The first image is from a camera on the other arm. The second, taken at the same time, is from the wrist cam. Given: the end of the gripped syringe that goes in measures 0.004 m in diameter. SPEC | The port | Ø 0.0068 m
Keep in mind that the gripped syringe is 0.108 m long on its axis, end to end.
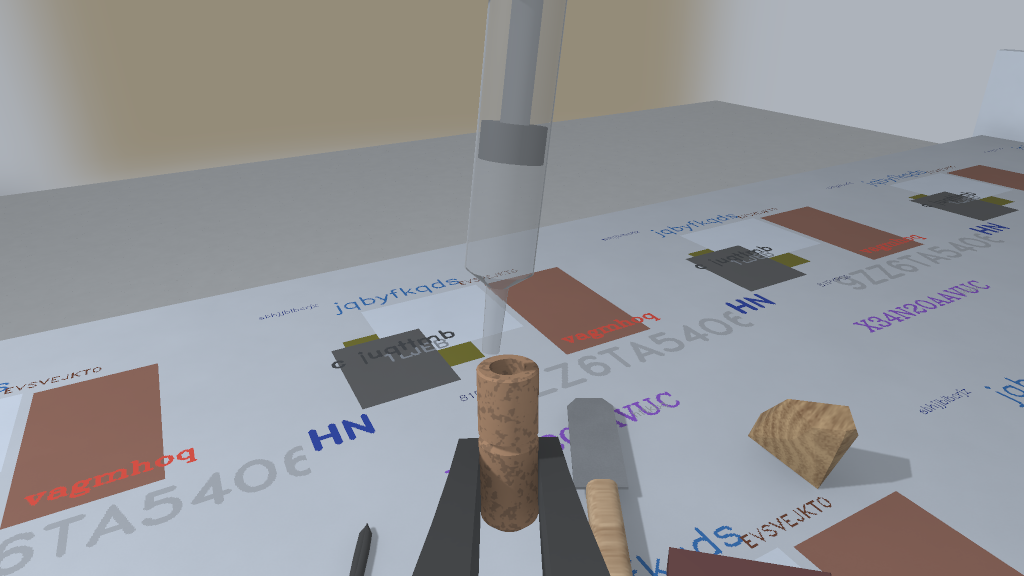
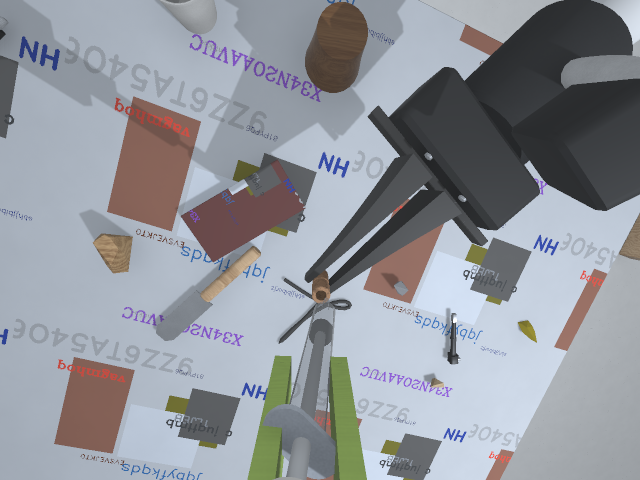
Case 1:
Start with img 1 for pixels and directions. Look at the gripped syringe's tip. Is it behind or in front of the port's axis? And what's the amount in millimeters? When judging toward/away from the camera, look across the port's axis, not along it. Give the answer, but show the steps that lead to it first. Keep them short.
Img 1: tip at [490, 351], port at [507, 366]
Img 2: tip at [326, 299], port at [321, 295]
Let g be the gap along the axis, d the offset away from img 1's camera, and s the offset to the right in img 1
s ≈ -3.0 mm
In img 1 it looks 2.8 mm out along the axis: 0.9 g + 0.44 d + 0.01 s = 2.8
In img 2 it looks 3.2 mm across the axis (right is positive): -0.74 d - 0.67 s = 3.2
Solving: g = 3.9 mm, d = -1.6 mm
=> In front, 1.6 mm
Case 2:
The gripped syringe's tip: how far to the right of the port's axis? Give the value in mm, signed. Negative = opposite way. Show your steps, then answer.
Tip at [490, 351], port at [507, 366]
Gap along the axis ≈ 3.9 mm
Pushed straight in, it lands at [491, 370]
Its miss has a component of 16.6 px to the left
Scale that way ≈ 5.43 px/mm
Offset = 16.6 / 5.43 = 3.1 mm
=> -3.1
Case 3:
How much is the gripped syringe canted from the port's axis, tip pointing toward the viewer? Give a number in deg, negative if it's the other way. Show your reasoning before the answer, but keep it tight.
If it were straight, the gripped syringe would be seen about 66° from end-on
It's seen about 68° from end-on
Its rear end leans 68 - 66 = 2° away from the viewer, so its tip points toward the viewer
=> 2
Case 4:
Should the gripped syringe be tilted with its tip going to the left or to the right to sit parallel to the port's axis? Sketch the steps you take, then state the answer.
Tip at [490, 351]
50 mm back along its center line: [521, 59]
If it were straight, that would be at [483, 57]
The difference has a component of 38.4 px to the right
At about 6.38 px/mm, that's 38.4 / 6.38 = 6.0 mm
Its rear end leans asin(6.0 / 50) = 7° that way, so its tip points to the left
=> Right
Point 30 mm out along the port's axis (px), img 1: [505, 206]
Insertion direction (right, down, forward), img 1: [0.01, 0.94, 0.33]
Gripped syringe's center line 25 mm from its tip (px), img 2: [323, 319]
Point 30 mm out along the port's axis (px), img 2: [322, 322]
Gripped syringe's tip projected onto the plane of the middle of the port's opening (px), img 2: [326, 297]
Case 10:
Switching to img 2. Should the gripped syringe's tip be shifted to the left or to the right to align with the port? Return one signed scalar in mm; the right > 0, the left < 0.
-3.2
